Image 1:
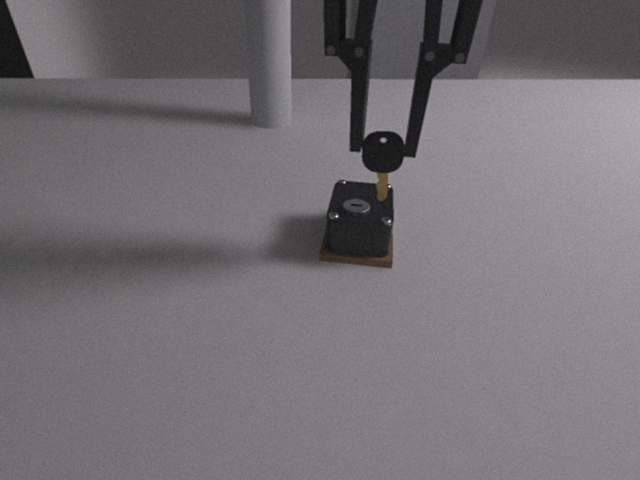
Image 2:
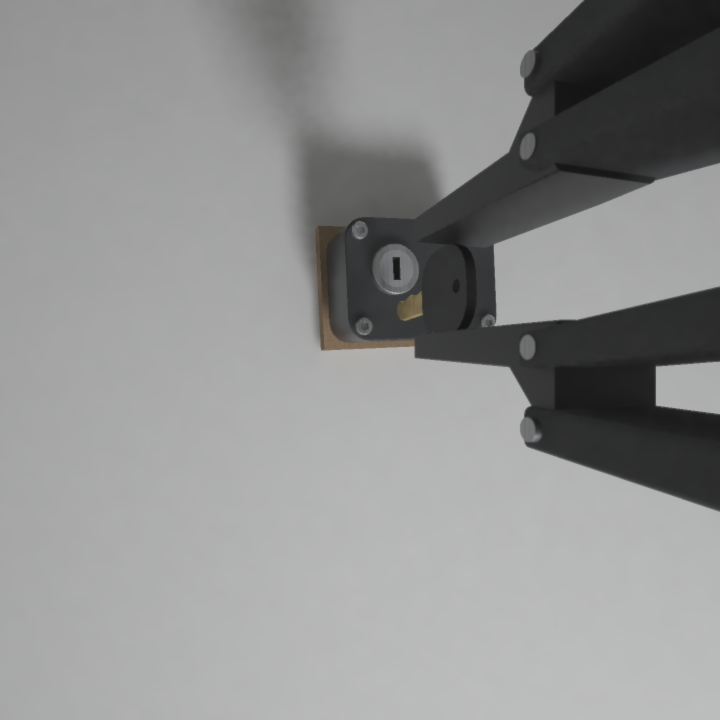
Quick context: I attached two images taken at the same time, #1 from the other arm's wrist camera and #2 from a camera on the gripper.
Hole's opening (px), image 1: [356, 205]
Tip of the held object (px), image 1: [380, 200]
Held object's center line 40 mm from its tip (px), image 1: [383, 143]
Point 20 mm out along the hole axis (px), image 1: [358, 179]
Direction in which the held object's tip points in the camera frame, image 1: [0.04, 0.85, 0.53]
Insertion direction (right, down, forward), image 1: [-0.02, 0.82, 0.57]
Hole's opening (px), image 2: [396, 268]
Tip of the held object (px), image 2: [399, 310]
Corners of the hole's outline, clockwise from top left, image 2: [392, 256], [399, 256], [400, 280], [393, 280]
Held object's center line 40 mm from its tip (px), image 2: [457, 287]
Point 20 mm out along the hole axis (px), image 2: [419, 258]
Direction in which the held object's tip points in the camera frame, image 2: [-0.35, 0.07, 0.93]
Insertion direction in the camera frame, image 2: [-0.32, 0.00, 0.95]
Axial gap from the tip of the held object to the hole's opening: 7.2 mm
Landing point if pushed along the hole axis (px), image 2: [392, 312]
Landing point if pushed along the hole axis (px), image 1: [379, 209]
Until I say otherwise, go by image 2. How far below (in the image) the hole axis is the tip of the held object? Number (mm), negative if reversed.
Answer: 15.0
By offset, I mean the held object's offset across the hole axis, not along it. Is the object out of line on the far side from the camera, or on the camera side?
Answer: On the camera side, 7.1 mm.
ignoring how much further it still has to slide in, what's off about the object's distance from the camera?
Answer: it's too close
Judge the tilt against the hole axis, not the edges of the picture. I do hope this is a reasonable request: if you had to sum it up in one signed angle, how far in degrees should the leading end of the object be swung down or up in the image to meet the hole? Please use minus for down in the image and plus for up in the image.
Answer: +3°
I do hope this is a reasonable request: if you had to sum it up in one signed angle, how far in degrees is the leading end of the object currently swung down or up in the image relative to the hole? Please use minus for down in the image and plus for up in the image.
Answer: -3°
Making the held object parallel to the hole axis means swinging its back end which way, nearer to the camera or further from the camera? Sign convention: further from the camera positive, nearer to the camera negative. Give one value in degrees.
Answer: -3
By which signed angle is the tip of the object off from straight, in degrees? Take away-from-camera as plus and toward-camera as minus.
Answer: -3°
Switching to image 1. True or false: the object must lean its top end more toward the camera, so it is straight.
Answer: True
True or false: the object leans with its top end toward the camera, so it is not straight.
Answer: False
